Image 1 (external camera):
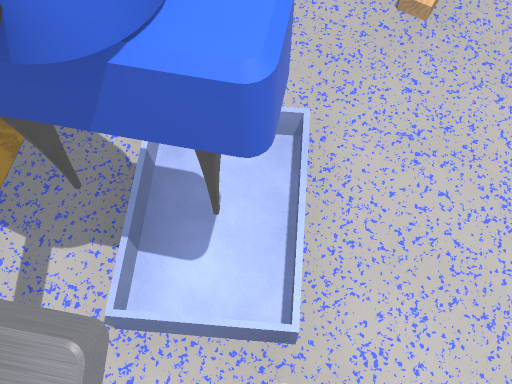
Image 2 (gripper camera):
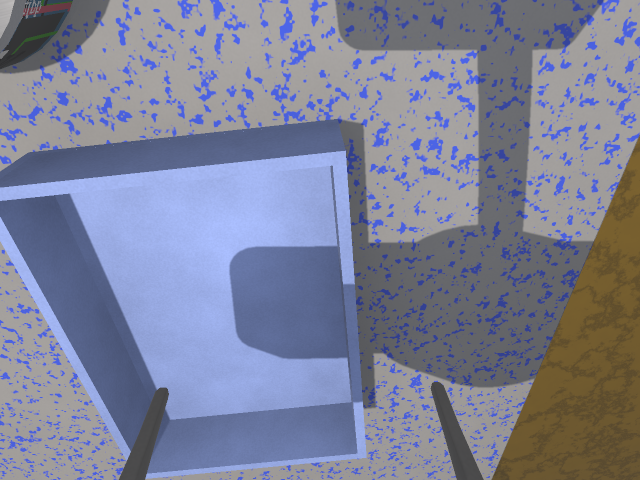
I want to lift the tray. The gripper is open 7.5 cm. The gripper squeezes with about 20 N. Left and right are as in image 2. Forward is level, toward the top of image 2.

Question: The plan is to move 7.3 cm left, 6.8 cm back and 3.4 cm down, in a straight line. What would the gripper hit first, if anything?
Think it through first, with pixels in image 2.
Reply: Path of the gripper's tip: [301, 388] to [133, 435]
Height above the table: 6.4 cm to 3.0 cm
Nothing is in the way.
Answer: Nothing

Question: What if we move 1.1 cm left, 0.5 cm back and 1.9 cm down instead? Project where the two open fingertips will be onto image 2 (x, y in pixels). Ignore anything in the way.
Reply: [150, 354] and [380, 350]

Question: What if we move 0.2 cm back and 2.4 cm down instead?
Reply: [187, 335] and [412, 331]

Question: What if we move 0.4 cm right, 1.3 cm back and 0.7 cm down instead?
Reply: [194, 400] and [432, 395]

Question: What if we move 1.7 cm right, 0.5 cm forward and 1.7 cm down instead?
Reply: [234, 332] and [471, 329]
